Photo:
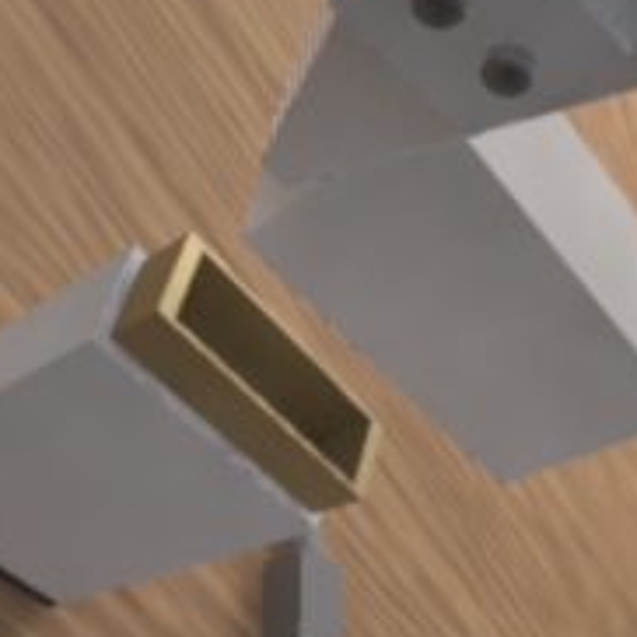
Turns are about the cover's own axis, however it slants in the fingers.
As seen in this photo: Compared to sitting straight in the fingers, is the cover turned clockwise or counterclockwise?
clockwise
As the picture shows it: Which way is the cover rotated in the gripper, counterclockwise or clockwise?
clockwise
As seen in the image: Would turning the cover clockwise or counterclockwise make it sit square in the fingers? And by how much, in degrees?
7° counterclockwise
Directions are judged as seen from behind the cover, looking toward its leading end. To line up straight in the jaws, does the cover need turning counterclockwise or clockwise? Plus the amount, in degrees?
7° counterclockwise
